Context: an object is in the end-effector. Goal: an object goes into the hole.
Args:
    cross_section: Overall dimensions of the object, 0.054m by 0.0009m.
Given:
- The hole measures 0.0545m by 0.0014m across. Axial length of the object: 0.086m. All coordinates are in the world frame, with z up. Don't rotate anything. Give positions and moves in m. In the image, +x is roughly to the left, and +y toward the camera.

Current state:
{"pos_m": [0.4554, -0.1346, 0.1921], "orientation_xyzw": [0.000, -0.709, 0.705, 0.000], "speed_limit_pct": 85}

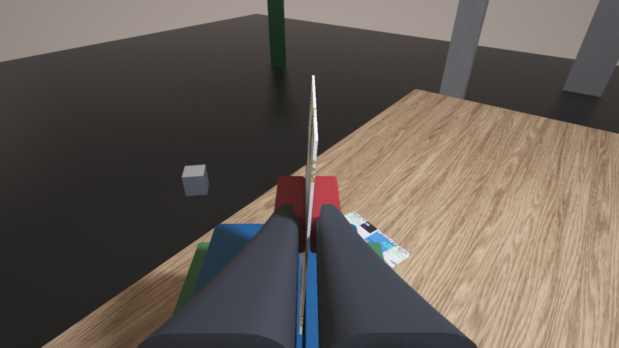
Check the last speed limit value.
85%
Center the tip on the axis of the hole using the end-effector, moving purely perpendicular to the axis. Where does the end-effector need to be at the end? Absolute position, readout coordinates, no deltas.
[0.4543, -0.1393, 0.1921]
